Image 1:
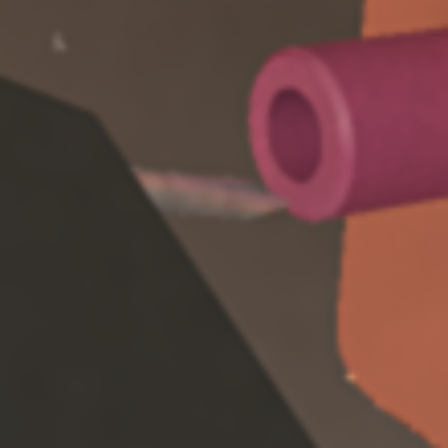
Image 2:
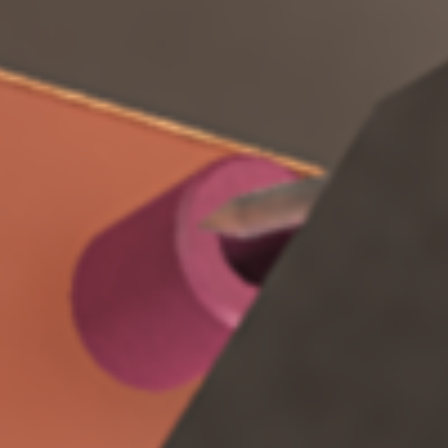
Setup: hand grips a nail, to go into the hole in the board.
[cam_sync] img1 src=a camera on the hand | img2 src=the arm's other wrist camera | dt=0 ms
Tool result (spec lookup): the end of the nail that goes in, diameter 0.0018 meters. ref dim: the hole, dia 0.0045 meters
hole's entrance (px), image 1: x=293, y=135
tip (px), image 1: x=289, y=203
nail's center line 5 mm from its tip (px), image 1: x=207, y=195
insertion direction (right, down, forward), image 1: [0.89, -0.05, 0.46]
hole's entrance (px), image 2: x=262, y=240
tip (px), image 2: x=198, y=226
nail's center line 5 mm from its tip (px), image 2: x=279, y=206
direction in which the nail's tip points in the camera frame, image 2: [-0.76, 0.30, 0.58]
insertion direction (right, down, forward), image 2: [-0.59, 0.44, 0.68]
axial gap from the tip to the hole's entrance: 0.2 mm
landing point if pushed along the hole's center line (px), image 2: x=196, y=227
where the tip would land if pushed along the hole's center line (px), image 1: x=292, y=203
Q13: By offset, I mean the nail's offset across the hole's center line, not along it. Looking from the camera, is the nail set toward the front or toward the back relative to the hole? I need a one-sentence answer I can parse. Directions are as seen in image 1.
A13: It is set toward the back.
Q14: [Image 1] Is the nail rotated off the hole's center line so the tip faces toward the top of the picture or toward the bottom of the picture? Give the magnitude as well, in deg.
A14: down, 11°
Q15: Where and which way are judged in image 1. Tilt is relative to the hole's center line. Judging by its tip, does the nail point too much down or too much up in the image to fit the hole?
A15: down
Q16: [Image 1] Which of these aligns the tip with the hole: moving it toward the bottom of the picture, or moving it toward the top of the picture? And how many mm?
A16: up, 3.1 mm
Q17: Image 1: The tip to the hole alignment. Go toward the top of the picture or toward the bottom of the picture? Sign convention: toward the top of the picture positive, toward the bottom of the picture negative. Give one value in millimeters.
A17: 3.1
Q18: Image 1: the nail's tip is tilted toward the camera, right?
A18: no
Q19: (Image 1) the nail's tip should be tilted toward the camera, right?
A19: yes
